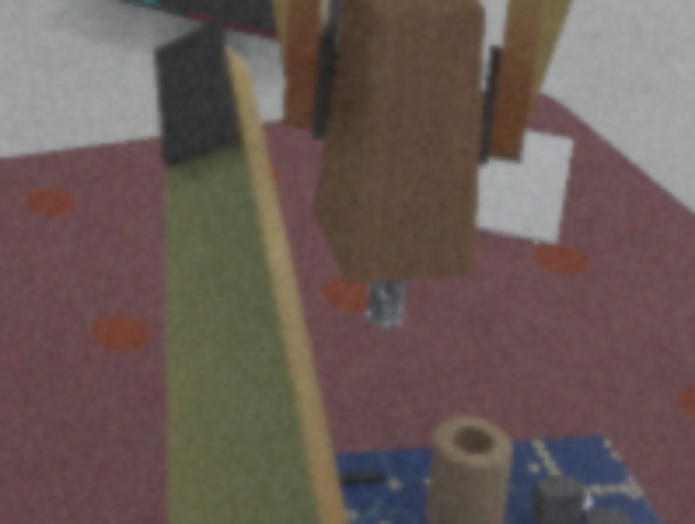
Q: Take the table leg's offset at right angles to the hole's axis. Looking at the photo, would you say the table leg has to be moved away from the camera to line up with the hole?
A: No
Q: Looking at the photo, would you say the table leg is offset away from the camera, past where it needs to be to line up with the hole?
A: Yes
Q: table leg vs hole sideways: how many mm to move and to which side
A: 16.6 mm, right
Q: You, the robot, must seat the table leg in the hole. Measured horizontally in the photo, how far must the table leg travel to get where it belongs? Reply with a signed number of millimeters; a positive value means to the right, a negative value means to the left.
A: +16.6 mm
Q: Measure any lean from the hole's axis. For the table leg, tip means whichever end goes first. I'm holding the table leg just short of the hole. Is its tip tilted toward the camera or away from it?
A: Away from the camera.
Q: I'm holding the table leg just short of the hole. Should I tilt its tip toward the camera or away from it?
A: Toward the camera.
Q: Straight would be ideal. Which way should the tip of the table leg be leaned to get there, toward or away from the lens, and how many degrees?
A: Toward the lens, 2°
